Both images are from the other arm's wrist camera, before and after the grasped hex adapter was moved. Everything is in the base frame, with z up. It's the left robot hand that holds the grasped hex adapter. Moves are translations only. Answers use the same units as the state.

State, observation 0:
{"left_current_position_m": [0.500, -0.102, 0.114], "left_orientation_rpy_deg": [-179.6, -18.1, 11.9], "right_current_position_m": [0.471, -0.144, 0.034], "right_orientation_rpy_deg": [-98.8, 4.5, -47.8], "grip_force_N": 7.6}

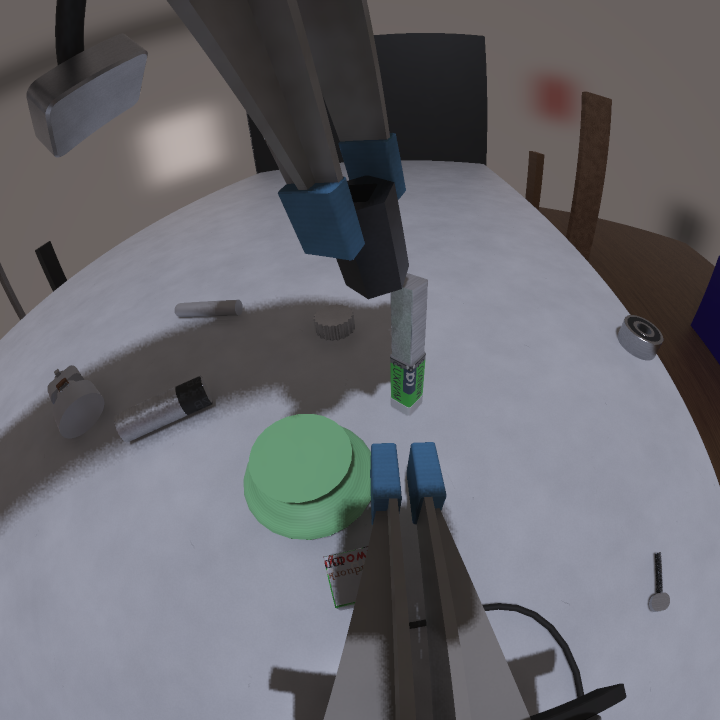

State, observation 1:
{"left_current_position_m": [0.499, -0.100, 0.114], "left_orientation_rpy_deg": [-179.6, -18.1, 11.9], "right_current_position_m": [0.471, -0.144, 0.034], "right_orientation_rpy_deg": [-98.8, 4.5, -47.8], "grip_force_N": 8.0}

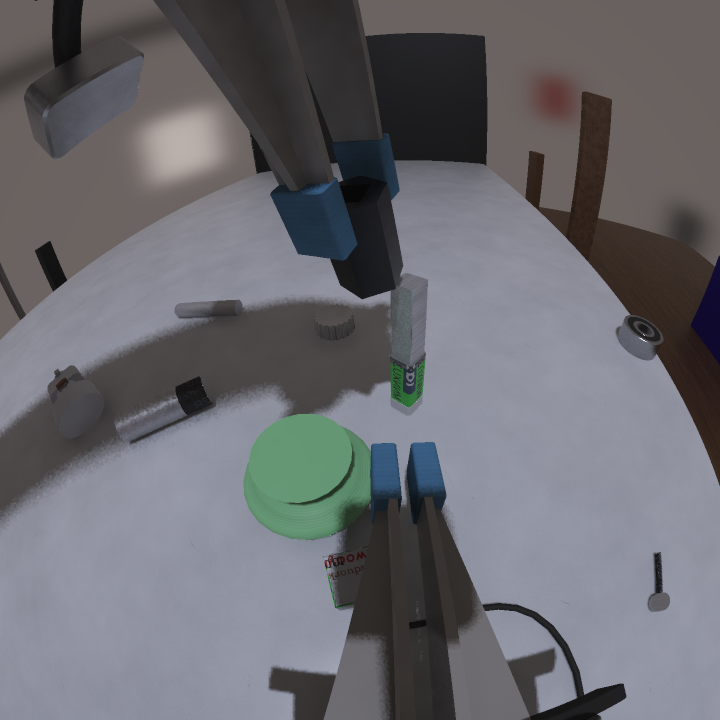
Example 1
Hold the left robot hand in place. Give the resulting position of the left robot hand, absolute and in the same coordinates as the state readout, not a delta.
[0.499, -0.100, 0.114]
